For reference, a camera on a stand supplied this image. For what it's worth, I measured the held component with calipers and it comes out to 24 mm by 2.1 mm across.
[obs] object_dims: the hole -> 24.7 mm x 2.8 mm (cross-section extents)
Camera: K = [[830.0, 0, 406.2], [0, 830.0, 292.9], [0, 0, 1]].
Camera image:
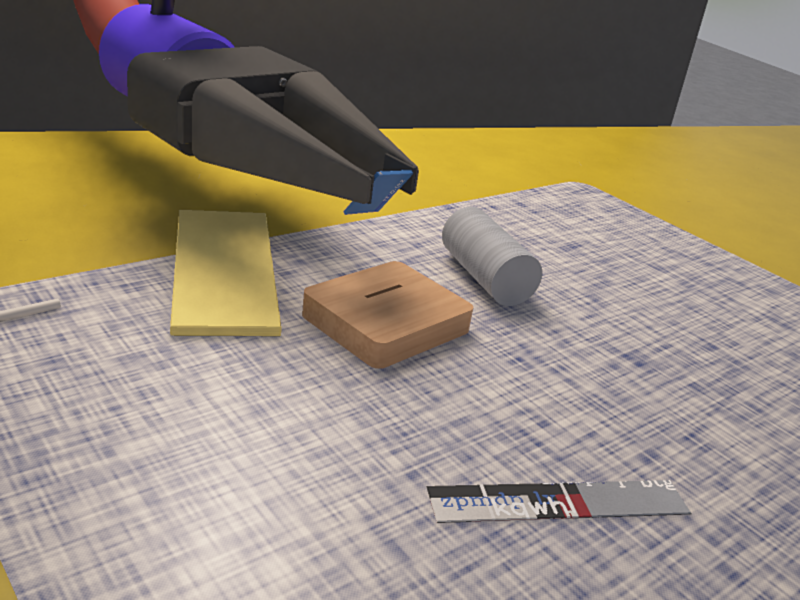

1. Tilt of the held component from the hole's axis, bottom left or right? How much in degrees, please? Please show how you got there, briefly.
Bottom at (361, 211)
30 mm back along its center line: (393, 175)
If it were straight, that would be at (367, 156)
The difference has a component of 28.0 px right
At about 2.04 px/mm, that's 28.0 / 2.04 = 13.7 mm
Its back end leans asin(13.7 / 30) = 27° that way, so its bottom points left
Final answer: 27° left
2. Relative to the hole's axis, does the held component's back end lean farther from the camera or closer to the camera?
closer
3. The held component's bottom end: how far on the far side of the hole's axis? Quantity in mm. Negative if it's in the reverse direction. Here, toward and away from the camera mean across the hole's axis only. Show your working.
Bottom at (361, 211), hole at (383, 291)
Gap along the axis ≈ 35.0 mm
Pushed straight in, it lands at (353, 272)
Its miss has a component of 14.8 px farther from the camera
Scale that way ≈ 0.9 px/mm
Offset = 14.8 / 0.9 = 16.4 mm
Final answer: 16.4
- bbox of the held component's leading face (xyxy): [342, 208, 378, 215]
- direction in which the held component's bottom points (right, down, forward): [-0.56, 0.53, 0.63]
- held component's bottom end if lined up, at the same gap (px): (392, 229)
